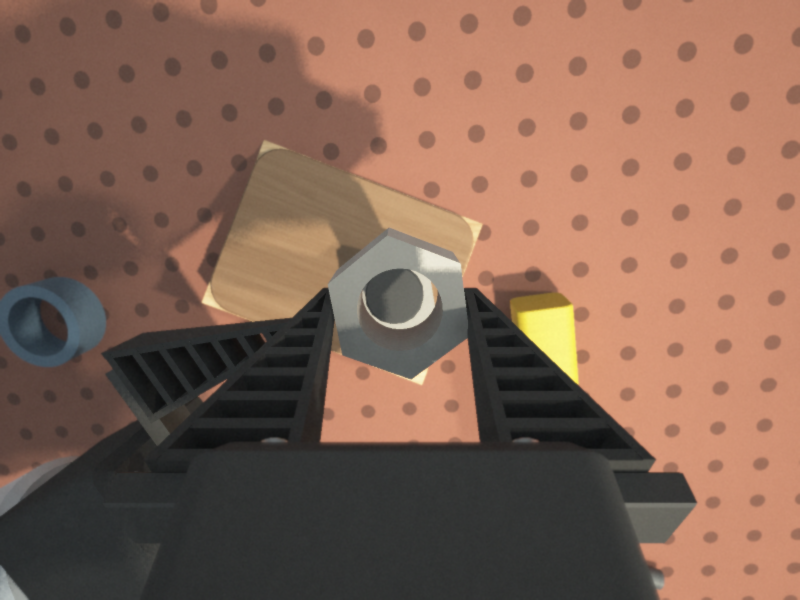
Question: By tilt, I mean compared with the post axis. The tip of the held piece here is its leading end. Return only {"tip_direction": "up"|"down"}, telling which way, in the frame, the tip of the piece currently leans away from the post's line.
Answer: {"tip_direction": "up"}
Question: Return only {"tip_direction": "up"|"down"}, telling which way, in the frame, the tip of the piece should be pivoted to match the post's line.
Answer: {"tip_direction": "down"}
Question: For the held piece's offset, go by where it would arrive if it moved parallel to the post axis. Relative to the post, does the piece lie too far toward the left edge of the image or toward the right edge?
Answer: It lies too far toward the right edge.
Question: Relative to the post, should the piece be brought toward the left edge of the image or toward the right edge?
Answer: It should be brought toward the left edge.
